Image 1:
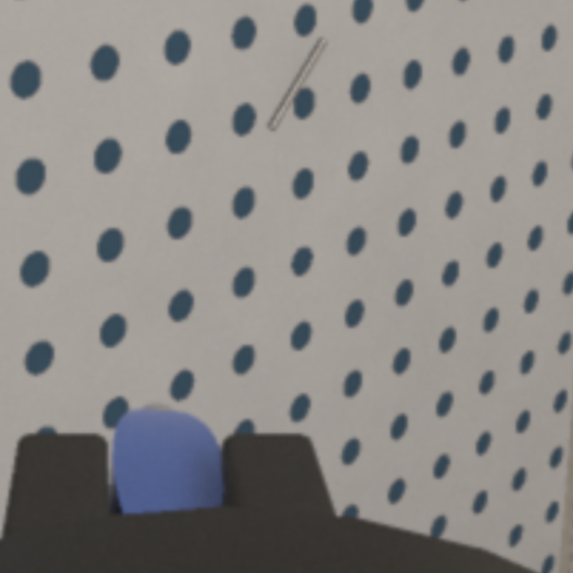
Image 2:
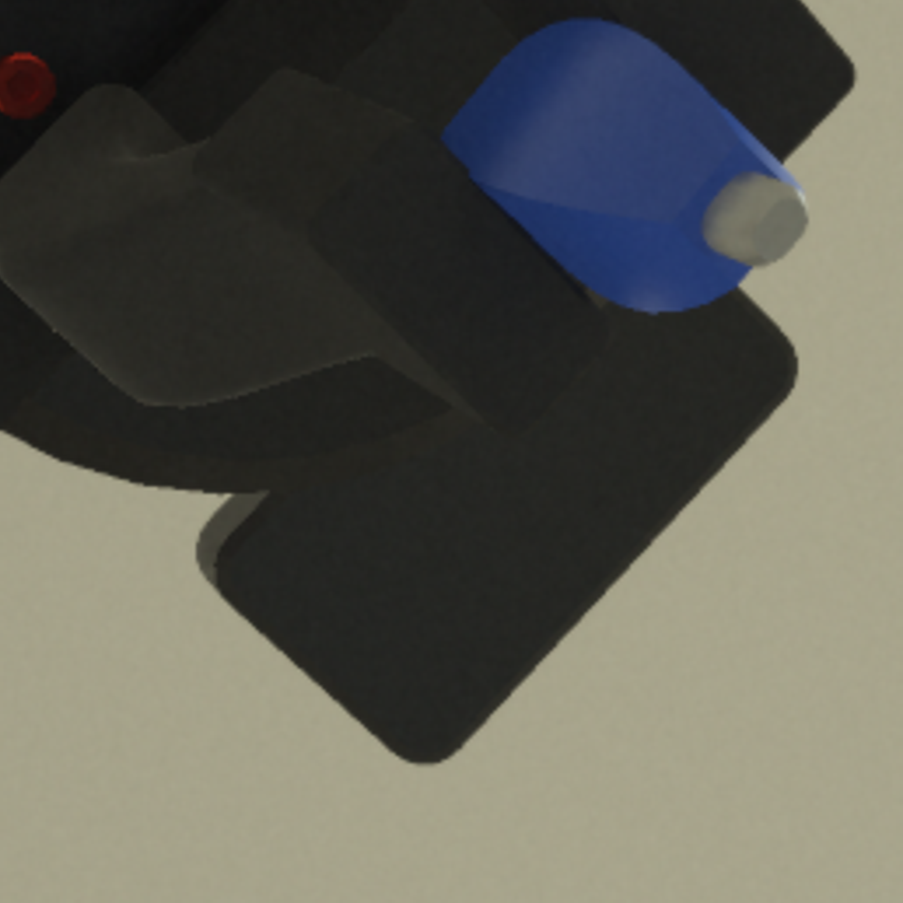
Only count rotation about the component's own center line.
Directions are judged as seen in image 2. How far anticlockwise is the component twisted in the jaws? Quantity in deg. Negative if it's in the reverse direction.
4
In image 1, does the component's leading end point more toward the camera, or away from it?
away
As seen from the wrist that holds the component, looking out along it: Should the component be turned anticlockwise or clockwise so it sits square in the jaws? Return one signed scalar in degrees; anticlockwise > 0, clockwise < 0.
4
